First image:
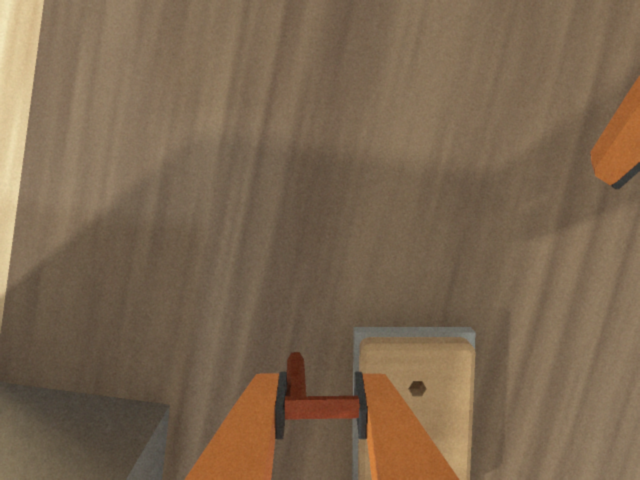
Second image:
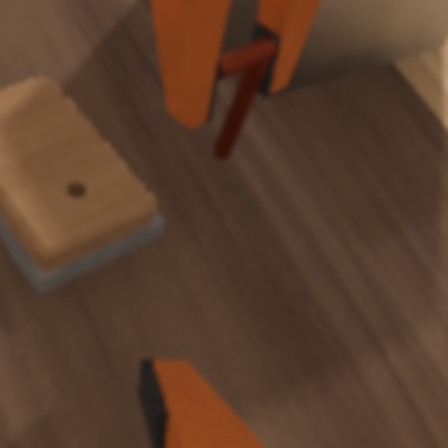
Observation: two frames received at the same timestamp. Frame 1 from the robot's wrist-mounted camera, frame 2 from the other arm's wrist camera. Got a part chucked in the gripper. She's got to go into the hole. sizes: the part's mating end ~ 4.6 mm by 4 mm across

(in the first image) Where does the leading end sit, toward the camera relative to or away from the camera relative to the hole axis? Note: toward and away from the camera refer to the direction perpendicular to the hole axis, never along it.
Toward
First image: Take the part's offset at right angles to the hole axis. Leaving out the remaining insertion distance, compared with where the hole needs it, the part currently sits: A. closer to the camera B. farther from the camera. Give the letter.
A
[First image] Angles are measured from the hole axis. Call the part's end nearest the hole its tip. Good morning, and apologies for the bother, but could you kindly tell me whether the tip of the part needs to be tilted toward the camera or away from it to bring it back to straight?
Toward
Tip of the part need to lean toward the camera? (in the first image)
Yes
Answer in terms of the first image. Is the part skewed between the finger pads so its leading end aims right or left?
Left
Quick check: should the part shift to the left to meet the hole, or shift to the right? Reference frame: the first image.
It should shift to the right.
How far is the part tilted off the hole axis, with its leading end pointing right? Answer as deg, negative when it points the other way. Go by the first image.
-3
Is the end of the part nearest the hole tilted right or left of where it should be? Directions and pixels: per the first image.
left
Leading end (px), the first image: (295, 359)
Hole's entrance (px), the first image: (417, 388)
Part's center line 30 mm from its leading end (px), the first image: (296, 396)
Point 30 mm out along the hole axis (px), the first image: (440, 442)
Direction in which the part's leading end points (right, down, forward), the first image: [-0.04, -0.06, 1.00]
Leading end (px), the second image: (221, 154)
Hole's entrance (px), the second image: (76, 190)
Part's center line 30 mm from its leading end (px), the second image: (254, 71)
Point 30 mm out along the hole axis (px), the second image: (90, 98)
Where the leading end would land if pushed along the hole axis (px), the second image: (216, 169)
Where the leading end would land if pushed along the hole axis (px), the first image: (296, 352)
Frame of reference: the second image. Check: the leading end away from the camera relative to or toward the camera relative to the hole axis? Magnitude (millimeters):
Away, 17.6 mm
